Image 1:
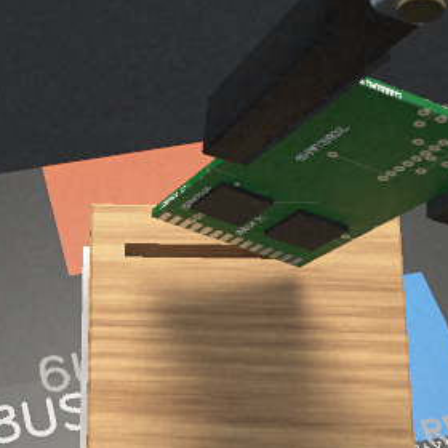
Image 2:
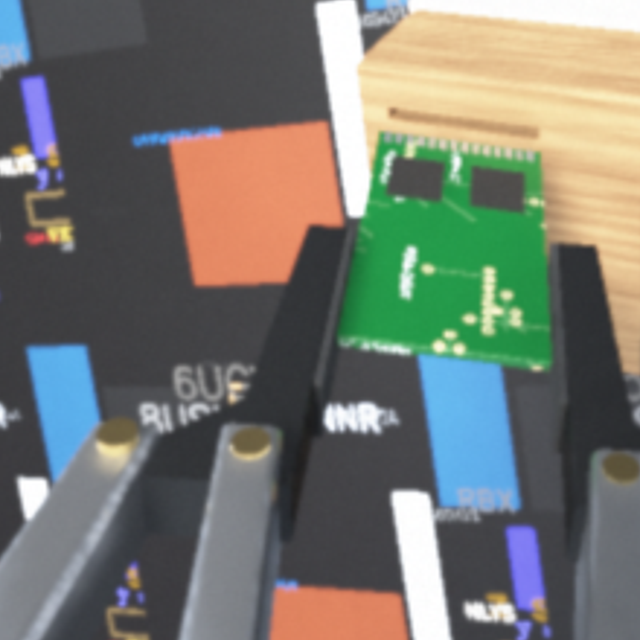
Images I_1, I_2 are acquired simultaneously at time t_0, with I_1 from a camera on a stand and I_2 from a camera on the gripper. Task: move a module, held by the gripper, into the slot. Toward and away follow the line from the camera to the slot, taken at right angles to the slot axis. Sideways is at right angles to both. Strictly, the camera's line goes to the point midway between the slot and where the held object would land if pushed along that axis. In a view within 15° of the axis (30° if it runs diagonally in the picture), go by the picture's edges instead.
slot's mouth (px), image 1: (208, 251)
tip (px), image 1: (226, 238)
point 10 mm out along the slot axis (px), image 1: (214, 233)
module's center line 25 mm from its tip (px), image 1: (299, 192)
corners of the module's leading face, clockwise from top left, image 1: (152, 209), (300, 260), (299, 268), (150, 217)
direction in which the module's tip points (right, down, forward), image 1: [-0.29, 0.25, 0.92]
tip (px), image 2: (459, 144)
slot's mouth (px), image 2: (462, 123)
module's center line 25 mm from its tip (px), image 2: (454, 220)
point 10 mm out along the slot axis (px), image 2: (441, 148)
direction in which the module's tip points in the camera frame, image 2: [0.02, -0.52, 0.85]
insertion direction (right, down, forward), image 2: [0.36, -0.49, 0.79]
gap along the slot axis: 7.4 mm
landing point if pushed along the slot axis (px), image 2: (474, 125)
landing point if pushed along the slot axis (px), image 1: (221, 252)
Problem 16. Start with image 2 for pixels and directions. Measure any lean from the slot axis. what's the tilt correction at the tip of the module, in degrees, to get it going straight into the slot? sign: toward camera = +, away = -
+12°
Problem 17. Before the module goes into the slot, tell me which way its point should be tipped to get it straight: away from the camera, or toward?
Toward
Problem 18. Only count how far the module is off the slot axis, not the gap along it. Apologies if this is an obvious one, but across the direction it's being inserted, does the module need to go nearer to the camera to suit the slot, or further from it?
further
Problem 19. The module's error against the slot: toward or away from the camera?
Toward
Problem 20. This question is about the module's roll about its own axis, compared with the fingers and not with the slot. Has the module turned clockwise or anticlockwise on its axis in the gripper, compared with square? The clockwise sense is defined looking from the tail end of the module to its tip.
clockwise
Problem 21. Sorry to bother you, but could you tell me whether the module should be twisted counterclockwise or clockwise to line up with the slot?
Counterclockwise
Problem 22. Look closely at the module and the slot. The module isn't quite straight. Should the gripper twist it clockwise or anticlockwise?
anticlockwise
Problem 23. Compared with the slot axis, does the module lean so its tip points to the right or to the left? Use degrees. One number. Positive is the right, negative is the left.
-16
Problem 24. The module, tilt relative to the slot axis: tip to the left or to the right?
left
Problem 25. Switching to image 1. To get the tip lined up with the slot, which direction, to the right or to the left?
left
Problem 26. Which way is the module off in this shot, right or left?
It's off to the right.
